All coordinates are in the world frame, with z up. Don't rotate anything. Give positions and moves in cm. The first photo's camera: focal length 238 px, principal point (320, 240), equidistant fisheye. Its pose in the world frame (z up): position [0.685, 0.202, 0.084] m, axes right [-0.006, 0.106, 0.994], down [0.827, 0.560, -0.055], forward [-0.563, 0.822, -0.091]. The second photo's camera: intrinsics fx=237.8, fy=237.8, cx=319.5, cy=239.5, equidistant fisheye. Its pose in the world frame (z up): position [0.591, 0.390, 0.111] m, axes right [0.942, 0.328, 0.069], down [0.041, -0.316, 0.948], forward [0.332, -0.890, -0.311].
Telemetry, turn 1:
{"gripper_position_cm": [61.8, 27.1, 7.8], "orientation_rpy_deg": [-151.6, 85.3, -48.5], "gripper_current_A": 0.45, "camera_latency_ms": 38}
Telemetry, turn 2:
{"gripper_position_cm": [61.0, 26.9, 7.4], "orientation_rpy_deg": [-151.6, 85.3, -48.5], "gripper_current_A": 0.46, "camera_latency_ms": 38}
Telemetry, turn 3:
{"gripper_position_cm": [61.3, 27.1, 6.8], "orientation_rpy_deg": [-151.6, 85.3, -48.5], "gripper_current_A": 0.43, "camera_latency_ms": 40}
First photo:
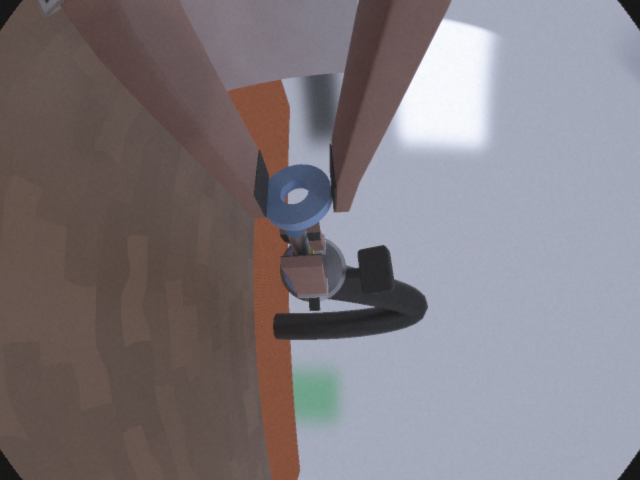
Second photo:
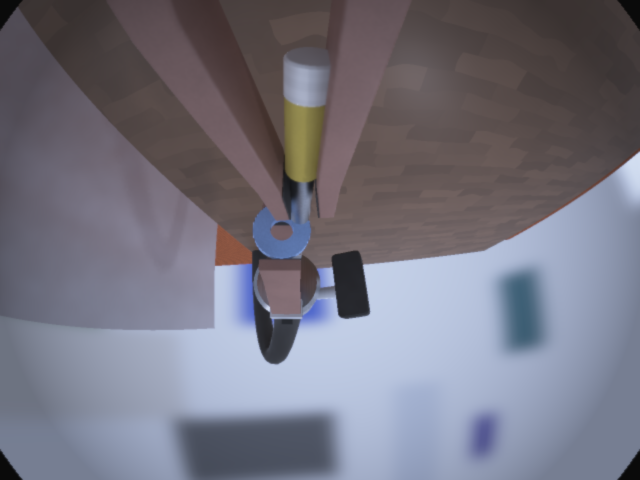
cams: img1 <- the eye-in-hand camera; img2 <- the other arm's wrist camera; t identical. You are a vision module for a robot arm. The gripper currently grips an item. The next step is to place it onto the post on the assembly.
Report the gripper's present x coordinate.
61.3
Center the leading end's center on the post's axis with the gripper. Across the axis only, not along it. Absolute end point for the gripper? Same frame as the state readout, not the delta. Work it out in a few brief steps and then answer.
Now at [61.3, 27.1, 6.8]
Move by [0.9, 0.2, -0.2]
x: 61.3 + 0.9 = 62.2
y: 27.1 + 0.2 = 27.3
z: 6.8 - 0.2 = 6.6
So: [62.2, 27.3, 6.6]
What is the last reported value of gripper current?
0.43 A
